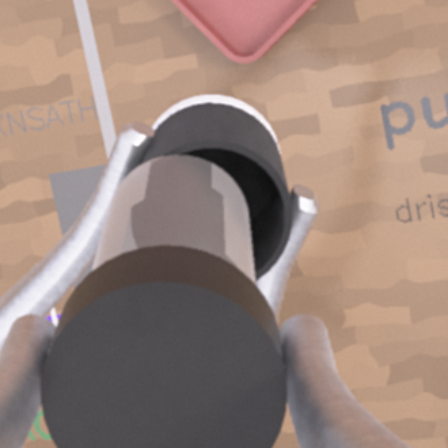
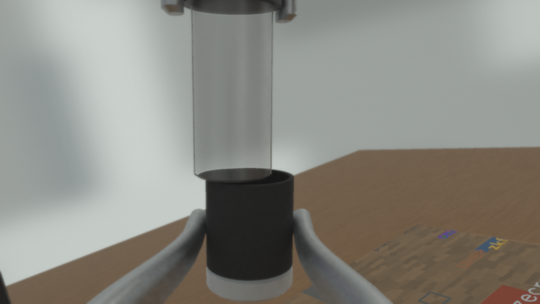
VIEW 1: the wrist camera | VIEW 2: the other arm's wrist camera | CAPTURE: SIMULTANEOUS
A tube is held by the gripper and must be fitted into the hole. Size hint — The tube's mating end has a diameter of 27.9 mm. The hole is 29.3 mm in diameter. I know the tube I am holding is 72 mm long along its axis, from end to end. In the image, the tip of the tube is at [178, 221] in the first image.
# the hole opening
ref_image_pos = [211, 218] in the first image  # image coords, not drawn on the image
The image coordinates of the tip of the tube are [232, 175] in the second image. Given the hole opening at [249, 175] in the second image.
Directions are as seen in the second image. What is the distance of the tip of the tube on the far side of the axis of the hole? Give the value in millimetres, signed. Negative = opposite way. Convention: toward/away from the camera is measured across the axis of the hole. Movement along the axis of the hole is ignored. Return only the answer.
-2.4
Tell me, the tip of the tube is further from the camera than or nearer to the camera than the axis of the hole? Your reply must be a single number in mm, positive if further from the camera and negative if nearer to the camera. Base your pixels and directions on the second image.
-2.4
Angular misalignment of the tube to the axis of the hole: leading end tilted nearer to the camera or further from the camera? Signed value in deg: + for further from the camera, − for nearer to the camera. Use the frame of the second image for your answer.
0
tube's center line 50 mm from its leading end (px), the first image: [169, 328]
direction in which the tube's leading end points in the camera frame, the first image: [0.00, -0.26, 0.96]
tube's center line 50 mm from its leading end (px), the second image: [232, 31]
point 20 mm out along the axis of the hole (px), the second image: [250, 121]
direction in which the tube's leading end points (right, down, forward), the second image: [-0.01, 0.99, 0.15]
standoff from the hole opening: 0.8 mm
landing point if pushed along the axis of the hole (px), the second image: [232, 177]
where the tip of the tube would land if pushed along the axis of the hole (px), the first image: [178, 219]
